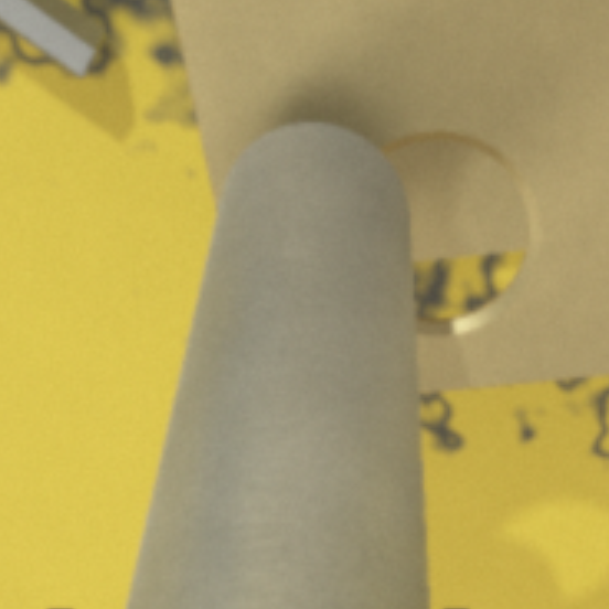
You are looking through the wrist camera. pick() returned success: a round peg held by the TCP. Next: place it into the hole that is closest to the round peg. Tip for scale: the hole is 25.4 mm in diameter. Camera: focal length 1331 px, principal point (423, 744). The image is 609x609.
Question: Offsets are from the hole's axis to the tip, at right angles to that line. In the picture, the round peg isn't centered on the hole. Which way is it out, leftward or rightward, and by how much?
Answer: Leftward, 16.4 mm

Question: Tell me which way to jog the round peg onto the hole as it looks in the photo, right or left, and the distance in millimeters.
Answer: Right, 16.4 millimeters

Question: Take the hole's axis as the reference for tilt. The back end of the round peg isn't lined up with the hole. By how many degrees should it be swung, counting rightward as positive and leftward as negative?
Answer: -2°

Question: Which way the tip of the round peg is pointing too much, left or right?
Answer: It points too much to the left.

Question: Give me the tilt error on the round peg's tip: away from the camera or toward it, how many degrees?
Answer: Away from the camera, 2°

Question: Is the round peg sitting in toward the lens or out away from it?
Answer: in

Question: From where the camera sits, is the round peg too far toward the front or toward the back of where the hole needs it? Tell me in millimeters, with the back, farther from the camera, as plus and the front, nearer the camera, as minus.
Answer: -3.3 mm

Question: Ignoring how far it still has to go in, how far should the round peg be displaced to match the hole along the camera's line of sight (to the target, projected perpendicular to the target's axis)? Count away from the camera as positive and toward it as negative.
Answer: +3.3 mm
